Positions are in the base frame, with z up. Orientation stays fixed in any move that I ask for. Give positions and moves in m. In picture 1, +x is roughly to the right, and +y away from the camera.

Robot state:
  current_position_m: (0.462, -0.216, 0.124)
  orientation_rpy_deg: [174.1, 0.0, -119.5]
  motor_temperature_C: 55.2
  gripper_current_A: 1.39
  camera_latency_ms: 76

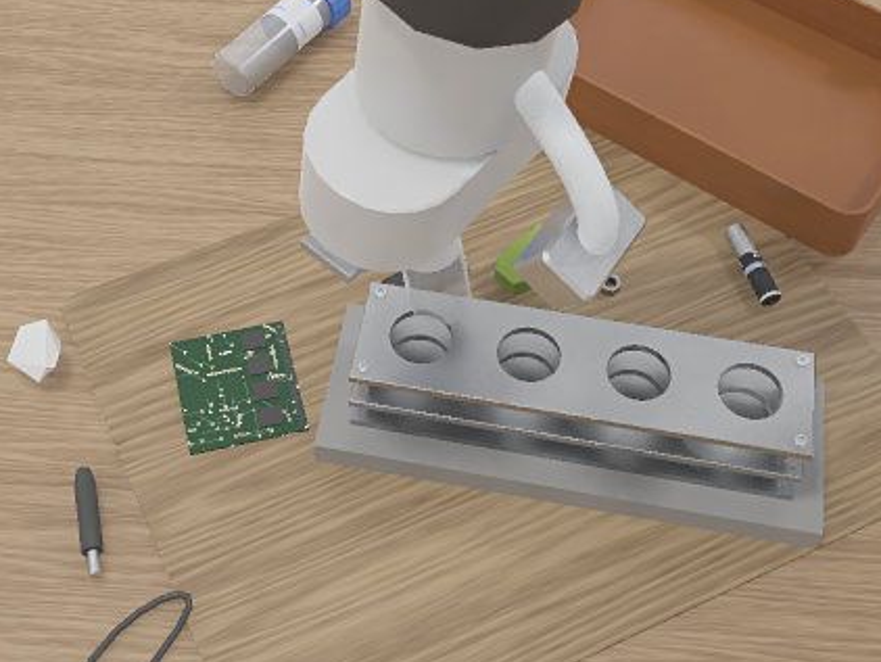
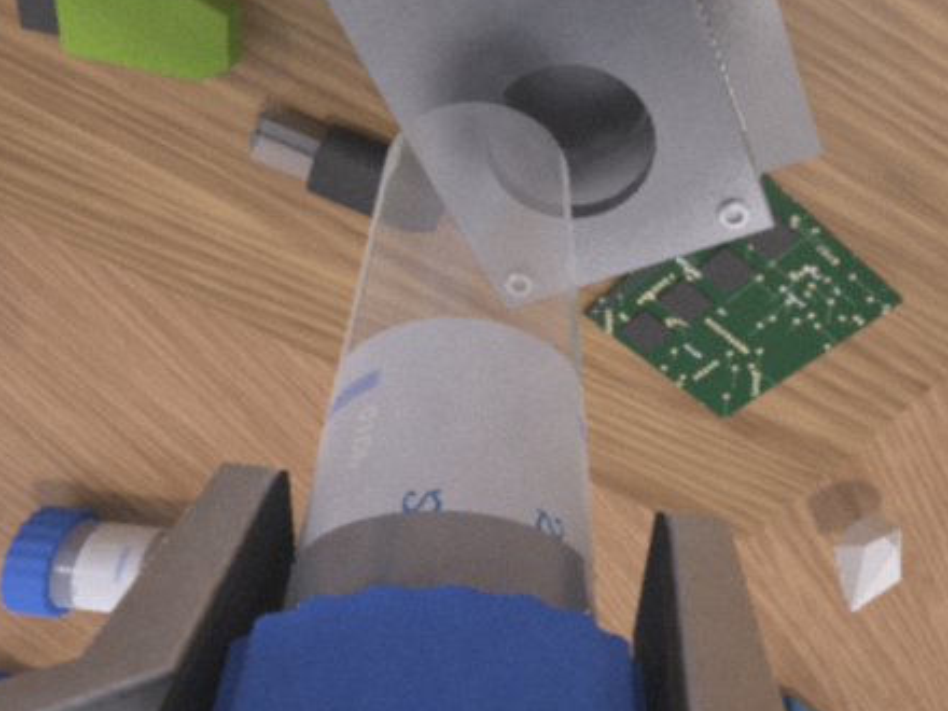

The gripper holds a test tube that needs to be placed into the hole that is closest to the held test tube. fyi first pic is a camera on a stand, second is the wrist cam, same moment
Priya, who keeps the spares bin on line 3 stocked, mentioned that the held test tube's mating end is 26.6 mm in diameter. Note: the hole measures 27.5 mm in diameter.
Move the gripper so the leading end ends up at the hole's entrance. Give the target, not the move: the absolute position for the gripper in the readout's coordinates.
(0.455, -0.227, 0.111)
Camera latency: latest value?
76 ms
